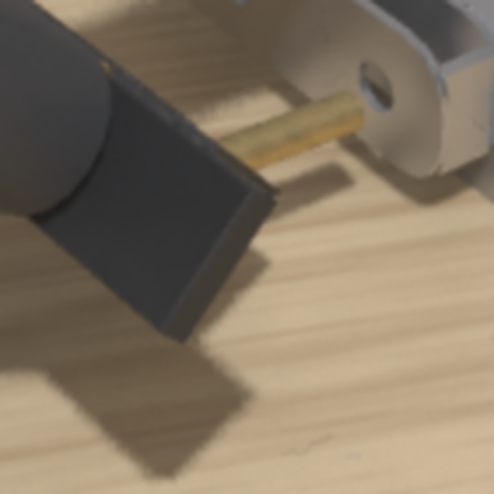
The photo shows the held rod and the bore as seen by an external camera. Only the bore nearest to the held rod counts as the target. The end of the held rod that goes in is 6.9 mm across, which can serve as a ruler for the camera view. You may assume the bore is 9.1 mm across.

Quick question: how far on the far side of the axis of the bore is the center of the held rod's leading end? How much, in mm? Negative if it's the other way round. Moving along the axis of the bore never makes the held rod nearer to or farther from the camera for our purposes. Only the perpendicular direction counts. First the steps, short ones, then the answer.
Tip at x=351, y=110, bore at x=376, y=86
Gap along the axis ≈ 8.4 mm
Pushed straight in, it lands at x=392, y=92
Its miss has a component of 13.0 px toward the camera
Scale that way ≈ 3.28 px/mm
Offset = 13.0 / 3.28 = 4.0 mm
Final answer: -4.0
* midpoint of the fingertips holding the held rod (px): x=205, y=187
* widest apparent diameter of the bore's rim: 56 px
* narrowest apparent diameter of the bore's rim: 29 px
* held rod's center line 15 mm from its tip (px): x=275, y=139
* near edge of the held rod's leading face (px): x=362, y=105
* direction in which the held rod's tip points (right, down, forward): [0.78, -0.33, 0.54]
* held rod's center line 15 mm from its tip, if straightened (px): x=276, y=143
